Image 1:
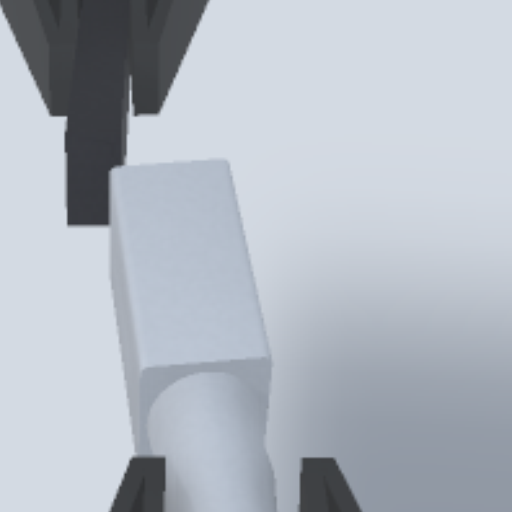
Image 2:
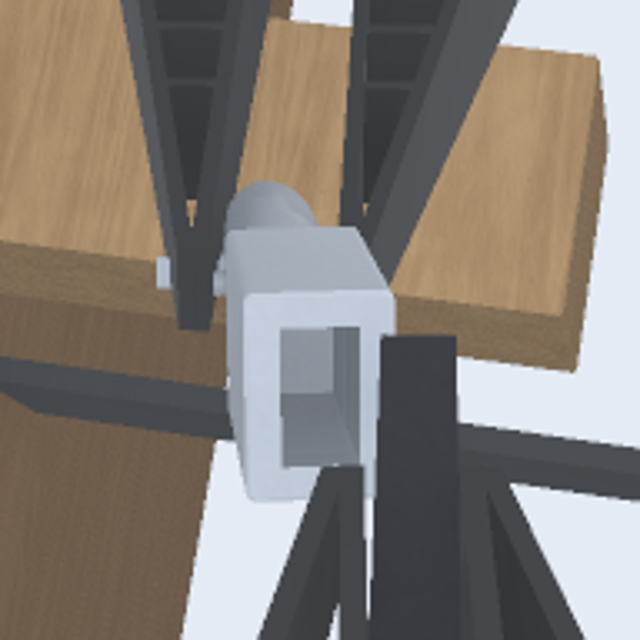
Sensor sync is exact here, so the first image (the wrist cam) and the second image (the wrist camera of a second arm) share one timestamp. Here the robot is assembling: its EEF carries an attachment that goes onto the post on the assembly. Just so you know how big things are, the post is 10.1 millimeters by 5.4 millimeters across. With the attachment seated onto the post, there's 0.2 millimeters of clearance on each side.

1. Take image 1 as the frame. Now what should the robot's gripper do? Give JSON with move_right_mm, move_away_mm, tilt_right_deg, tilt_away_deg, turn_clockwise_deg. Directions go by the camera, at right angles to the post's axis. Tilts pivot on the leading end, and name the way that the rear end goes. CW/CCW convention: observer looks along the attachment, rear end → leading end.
{"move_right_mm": -7.4, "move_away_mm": -2.1, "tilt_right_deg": -9, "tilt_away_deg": -18, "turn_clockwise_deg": 0}
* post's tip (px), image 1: (93, 180)
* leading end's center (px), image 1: (167, 219)
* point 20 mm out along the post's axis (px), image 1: (84, 285)
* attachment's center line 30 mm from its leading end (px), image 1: (213, 474)
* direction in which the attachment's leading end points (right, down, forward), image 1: [-0.12, -0.69, 0.72]
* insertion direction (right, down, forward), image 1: [0.02, -0.44, 0.90]
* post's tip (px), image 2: (417, 394)
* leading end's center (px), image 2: (320, 397)
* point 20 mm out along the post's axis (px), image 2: (419, 256)
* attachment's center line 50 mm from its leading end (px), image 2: (271, 257)
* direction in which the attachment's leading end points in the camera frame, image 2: [0.10, 0.16, -0.98]
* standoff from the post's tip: 3 mm
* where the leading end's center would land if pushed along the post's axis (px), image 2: (318, 421)
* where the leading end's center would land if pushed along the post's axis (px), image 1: (167, 203)

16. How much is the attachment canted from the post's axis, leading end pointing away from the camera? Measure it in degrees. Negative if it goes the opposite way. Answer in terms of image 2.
-18

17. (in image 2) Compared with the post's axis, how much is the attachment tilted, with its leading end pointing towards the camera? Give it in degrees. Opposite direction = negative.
+18

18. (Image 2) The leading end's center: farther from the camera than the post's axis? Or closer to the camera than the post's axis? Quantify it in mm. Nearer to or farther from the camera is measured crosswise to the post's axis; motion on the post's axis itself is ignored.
farther, 3 mm
